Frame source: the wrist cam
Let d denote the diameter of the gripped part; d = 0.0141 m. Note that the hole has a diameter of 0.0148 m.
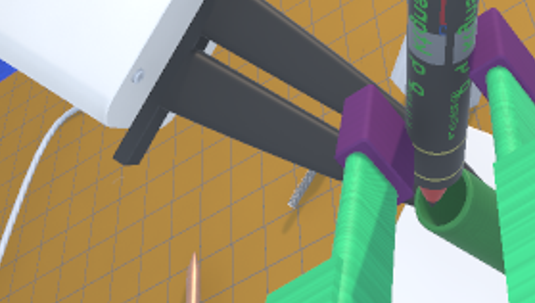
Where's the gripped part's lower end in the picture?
(432, 204)
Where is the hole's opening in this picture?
(442, 195)
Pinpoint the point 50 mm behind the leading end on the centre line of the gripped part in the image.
(439, 75)
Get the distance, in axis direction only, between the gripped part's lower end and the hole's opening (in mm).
7.7 mm
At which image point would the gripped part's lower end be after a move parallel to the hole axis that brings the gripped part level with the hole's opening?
(447, 213)
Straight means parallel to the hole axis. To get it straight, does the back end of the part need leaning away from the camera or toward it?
Away from the camera
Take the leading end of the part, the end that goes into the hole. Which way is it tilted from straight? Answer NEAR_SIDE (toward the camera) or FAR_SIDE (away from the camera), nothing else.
FAR_SIDE
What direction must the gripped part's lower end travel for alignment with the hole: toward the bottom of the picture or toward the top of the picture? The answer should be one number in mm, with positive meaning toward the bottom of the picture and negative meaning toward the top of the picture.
-2.9
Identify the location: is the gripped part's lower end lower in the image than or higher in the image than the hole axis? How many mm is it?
Lower, 2.9 mm
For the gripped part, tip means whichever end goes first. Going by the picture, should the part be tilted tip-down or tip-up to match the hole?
tip-up
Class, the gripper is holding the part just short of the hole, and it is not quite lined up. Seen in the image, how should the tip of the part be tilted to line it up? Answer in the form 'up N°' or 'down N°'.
up 27°
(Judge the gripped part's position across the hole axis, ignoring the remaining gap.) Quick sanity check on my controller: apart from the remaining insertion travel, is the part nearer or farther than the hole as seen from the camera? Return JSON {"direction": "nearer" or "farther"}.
{"direction": "nearer"}
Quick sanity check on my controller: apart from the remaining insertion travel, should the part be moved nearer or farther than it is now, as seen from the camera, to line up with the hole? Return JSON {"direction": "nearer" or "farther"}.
{"direction": "farther"}
